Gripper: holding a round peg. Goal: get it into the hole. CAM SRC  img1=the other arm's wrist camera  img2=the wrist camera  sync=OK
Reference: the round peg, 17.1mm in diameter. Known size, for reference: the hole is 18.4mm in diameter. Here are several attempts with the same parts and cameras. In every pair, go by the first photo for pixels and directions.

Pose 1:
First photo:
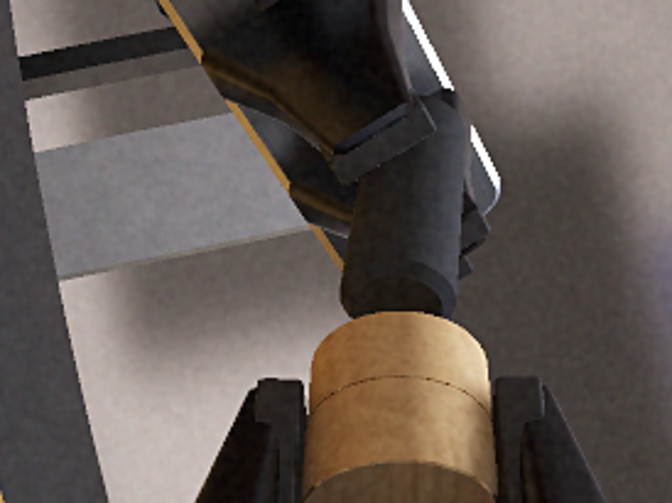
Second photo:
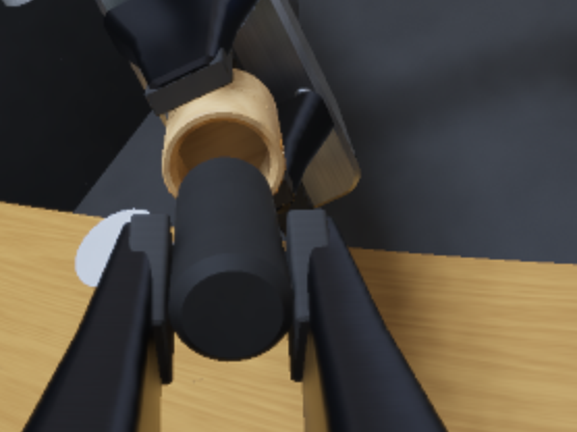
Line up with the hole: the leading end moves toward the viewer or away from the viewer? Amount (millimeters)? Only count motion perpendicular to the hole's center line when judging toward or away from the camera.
0 mm

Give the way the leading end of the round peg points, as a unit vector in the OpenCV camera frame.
[-0.10, 0.65, -0.75]

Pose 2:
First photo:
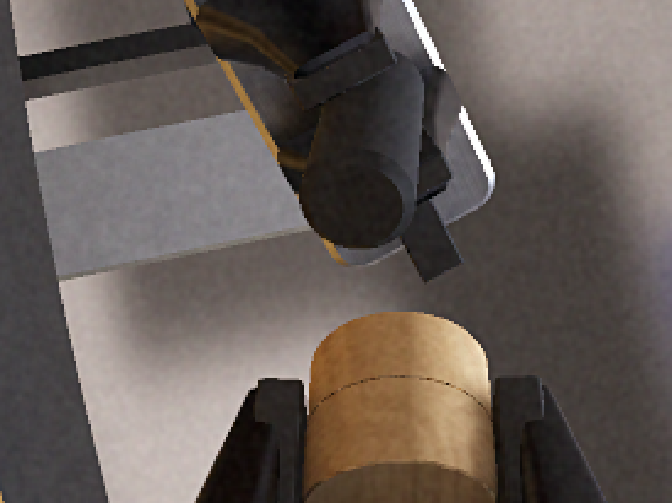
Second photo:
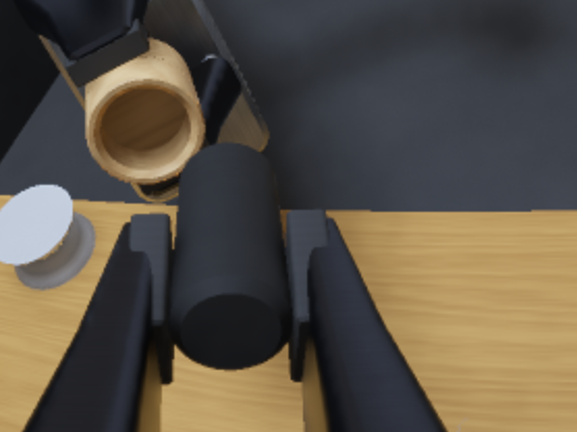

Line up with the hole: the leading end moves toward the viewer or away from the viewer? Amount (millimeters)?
away, 11 mm

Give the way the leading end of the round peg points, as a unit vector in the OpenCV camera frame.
[-0.07, 0.49, -0.87]

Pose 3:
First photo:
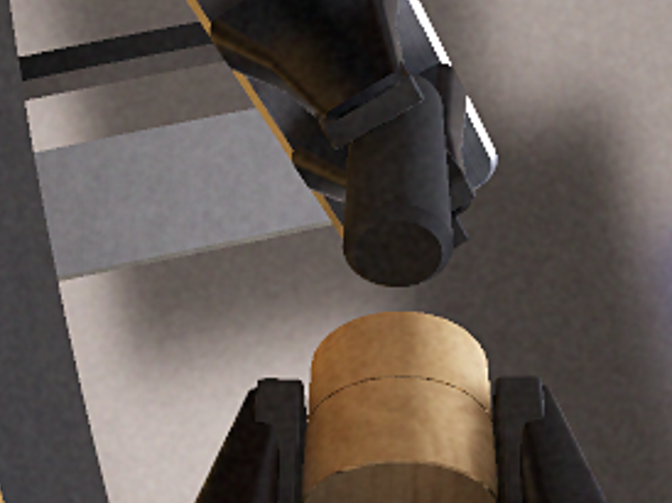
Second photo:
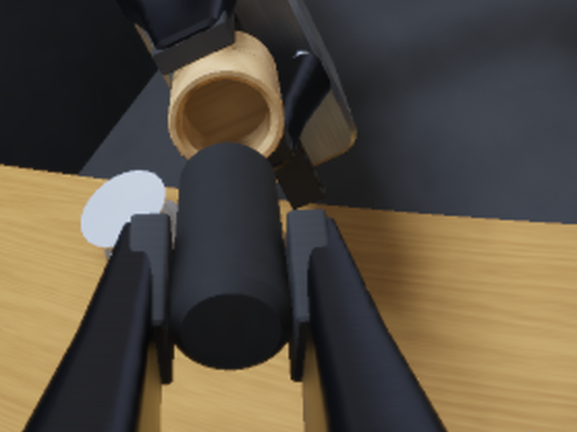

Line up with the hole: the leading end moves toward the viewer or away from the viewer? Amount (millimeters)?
0 mm

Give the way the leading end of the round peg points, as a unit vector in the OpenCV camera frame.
[-0.01, 0.60, -0.80]

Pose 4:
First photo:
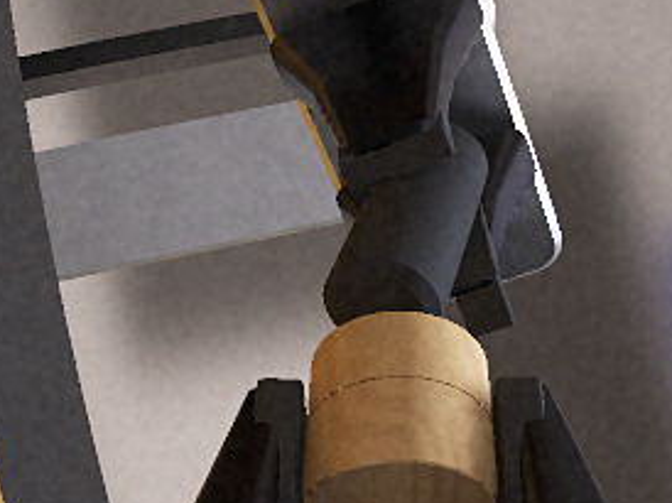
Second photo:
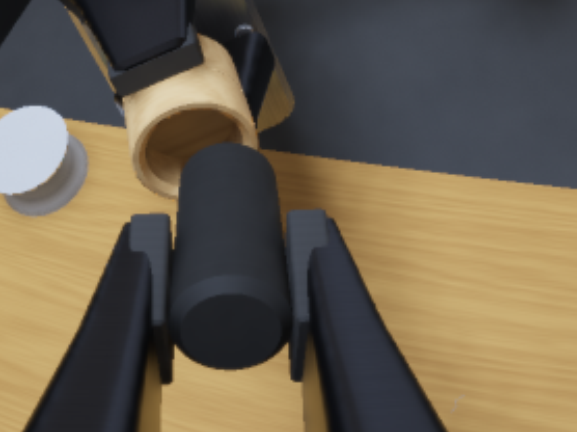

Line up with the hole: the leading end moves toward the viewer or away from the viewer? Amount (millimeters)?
away, 4 mm

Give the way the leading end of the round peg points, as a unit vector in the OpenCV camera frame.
[-0.25, 0.52, -0.82]

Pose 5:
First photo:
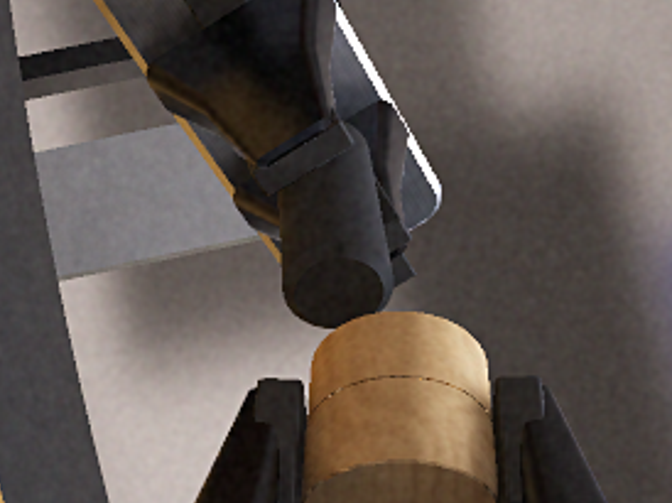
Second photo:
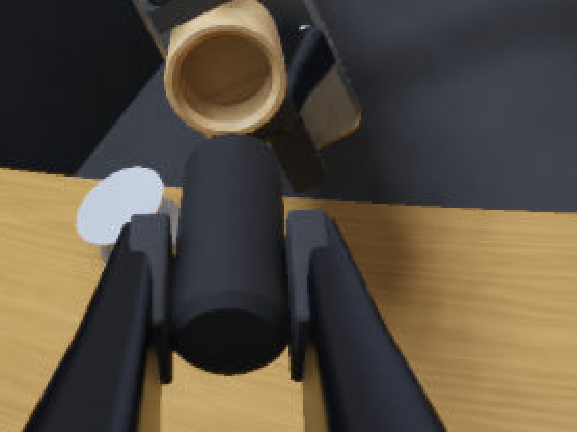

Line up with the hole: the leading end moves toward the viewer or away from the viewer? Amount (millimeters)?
toward, 4 mm

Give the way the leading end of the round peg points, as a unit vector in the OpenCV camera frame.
[0.10, 0.52, -0.85]
